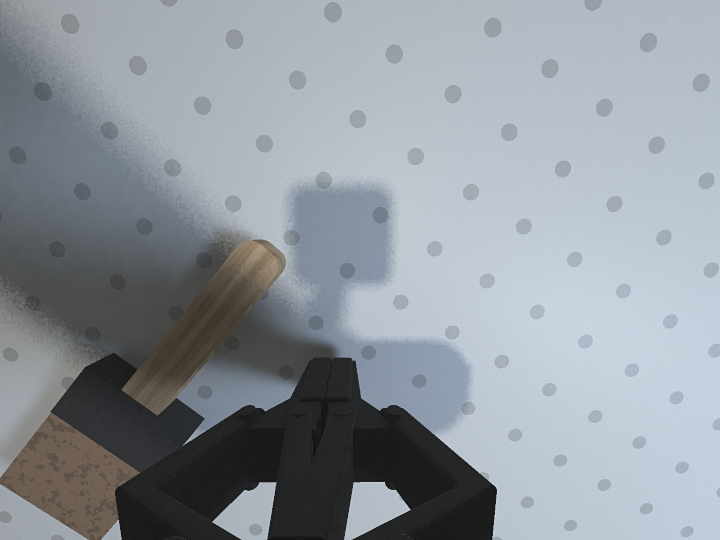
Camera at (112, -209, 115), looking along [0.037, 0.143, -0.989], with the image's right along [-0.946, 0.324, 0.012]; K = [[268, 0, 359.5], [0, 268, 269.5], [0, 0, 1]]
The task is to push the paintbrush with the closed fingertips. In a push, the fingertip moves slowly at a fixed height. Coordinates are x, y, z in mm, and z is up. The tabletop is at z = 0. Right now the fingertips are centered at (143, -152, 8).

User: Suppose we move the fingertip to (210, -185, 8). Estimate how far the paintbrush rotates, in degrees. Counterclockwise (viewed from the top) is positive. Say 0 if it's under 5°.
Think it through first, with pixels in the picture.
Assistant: The push goes from (332, 379) to (157, 359).
In the picture, it goes mostly left.
The center of mass is at (139, 407).
The push's line passes above the center of mass.
Pushing left, above the center of mass, turns it counterclockwise.
Answer: 22
